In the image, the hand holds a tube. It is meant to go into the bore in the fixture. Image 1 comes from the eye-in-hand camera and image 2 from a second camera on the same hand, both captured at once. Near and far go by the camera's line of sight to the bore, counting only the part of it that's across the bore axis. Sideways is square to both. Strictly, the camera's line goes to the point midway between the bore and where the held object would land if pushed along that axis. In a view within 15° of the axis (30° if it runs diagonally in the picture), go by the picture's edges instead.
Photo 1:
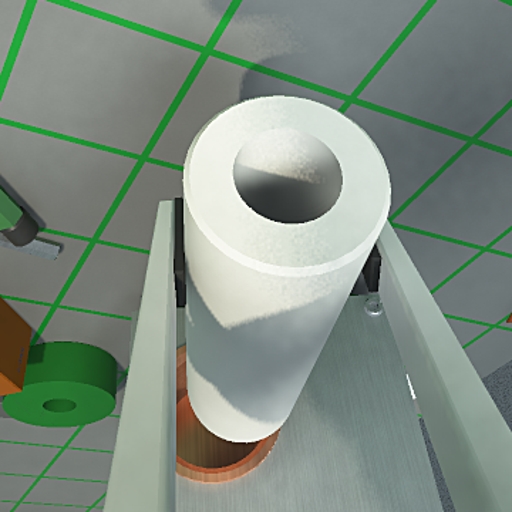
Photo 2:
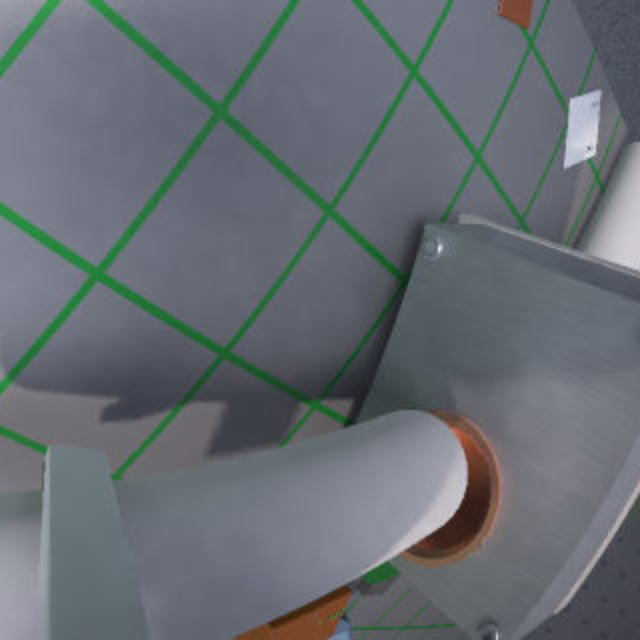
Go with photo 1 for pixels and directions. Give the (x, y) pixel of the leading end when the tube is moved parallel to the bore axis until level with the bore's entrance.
(241, 401)
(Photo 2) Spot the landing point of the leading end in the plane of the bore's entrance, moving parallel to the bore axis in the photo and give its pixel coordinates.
(443, 462)
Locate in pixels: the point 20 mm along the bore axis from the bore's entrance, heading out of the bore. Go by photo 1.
(211, 377)
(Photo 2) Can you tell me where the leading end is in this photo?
(406, 474)
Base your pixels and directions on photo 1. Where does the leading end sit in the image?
(241, 381)
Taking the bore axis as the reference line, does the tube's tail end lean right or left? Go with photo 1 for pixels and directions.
right
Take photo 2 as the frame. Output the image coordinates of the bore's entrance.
(429, 490)
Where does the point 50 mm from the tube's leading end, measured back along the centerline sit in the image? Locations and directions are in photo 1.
(253, 327)
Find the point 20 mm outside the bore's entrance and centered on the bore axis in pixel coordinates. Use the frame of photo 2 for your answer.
(379, 508)
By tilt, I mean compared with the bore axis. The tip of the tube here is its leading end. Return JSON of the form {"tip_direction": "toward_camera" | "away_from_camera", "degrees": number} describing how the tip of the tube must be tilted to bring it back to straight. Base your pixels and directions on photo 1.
{"tip_direction": "toward_camera", "degrees": 9}
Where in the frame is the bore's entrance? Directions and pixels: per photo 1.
(213, 404)
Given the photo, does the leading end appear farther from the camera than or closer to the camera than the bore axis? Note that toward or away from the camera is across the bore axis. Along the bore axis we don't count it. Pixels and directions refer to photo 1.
farther
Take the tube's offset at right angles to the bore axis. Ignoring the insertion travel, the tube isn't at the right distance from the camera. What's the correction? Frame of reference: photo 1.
Bring it closer to the camera.
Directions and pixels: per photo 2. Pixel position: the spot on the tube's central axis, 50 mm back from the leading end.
(269, 532)
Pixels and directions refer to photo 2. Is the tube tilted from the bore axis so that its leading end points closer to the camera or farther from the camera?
farther
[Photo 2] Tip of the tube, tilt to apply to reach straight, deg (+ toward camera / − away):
8°
